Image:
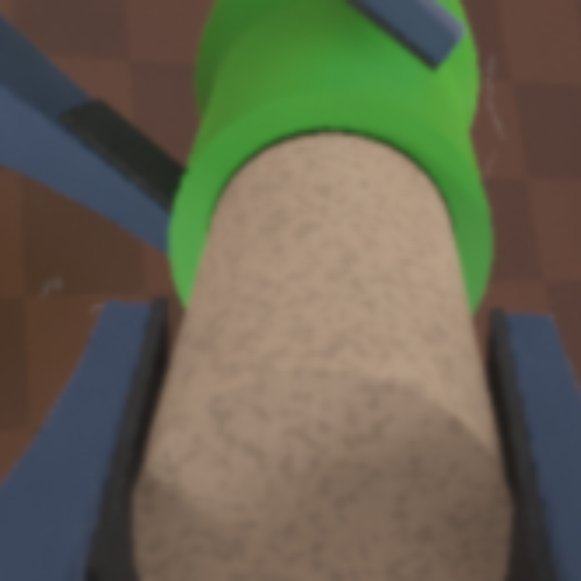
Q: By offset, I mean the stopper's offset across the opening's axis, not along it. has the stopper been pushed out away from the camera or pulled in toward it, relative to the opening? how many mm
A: pulled in toward the camera, 2.2 mm
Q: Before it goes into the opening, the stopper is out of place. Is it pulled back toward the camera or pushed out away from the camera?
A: Pulled back
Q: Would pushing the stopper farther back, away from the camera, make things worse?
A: No
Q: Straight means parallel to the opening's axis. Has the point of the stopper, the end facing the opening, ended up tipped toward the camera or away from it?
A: Toward the camera
